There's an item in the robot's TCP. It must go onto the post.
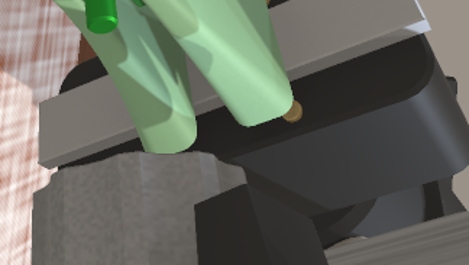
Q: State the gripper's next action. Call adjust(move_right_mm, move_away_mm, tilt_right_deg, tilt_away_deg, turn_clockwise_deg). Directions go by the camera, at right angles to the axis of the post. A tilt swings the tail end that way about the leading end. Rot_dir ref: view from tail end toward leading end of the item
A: adjust(-3.2, -3.3, 2, -2, 0)

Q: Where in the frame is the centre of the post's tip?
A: [102, 26]

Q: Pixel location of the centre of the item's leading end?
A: [139, 187]

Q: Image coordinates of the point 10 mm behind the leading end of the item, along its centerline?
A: [145, 256]

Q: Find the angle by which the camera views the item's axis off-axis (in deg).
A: 73.8 deg

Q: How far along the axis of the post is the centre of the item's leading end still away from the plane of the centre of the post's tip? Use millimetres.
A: 28.6 mm

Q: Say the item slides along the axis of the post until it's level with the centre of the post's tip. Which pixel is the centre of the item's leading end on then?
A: [120, 34]

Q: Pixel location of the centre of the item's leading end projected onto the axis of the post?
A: [118, 183]

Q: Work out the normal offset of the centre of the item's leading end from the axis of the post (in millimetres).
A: 4.6 mm
